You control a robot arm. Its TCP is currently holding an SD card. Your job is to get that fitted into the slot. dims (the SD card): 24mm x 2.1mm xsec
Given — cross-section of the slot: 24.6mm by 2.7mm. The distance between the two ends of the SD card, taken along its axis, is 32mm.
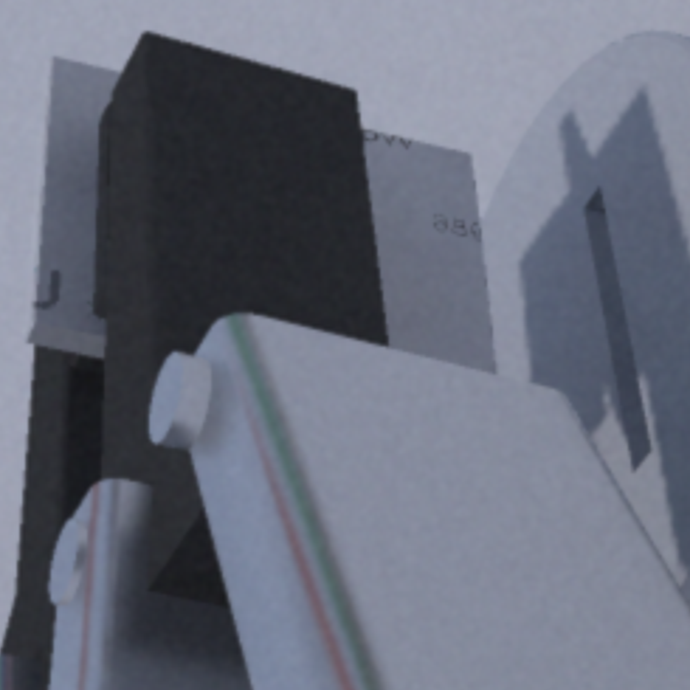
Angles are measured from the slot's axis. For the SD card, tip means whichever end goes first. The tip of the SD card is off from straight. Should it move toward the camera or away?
away

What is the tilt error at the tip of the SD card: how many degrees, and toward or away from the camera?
1.7° toward the camera
